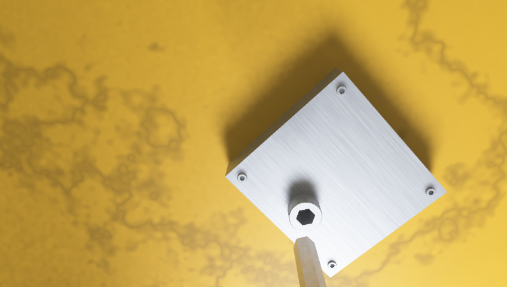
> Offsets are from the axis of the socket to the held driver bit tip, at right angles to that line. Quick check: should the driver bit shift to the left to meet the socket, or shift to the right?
It should shift to the right.
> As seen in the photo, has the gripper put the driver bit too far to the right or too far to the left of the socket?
It has put it too far to the left.
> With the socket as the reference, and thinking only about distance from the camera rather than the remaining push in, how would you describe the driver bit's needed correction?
Further from the camera
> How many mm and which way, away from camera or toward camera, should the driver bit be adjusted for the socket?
3.2 mm away from the camera.
